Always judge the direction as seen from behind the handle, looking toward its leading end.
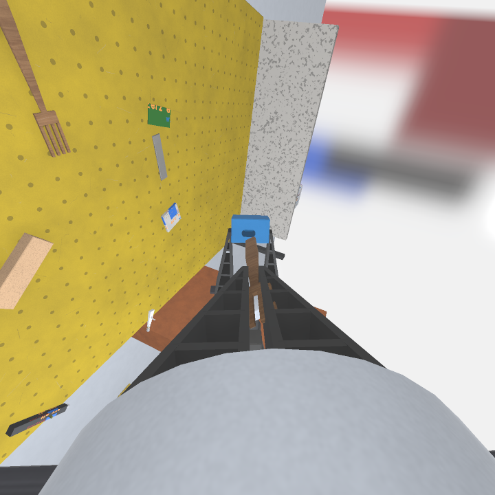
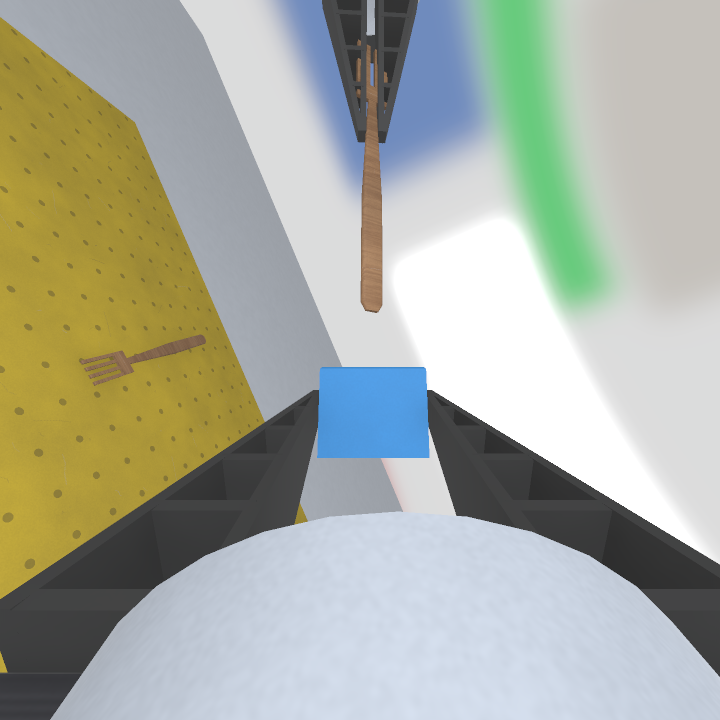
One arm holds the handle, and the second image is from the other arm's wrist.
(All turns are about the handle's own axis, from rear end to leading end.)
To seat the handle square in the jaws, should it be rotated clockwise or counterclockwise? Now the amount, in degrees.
clockwise, 24 deg
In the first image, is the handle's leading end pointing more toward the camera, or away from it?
away
